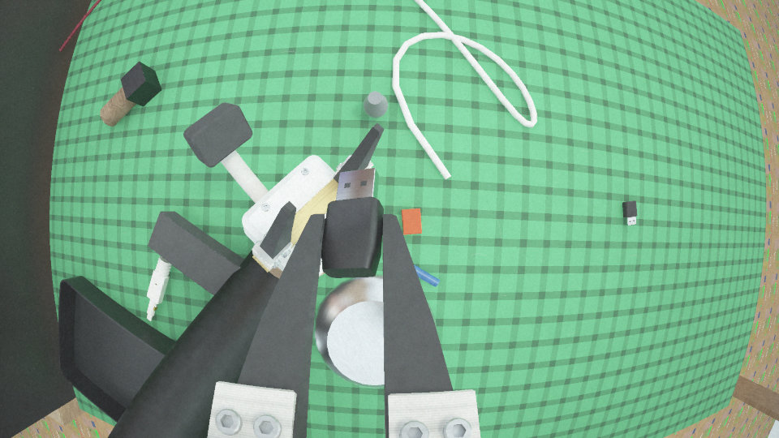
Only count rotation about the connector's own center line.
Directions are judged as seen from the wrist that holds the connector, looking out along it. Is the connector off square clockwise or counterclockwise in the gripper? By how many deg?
counterclockwise, 16.8°

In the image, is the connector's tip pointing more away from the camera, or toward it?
away
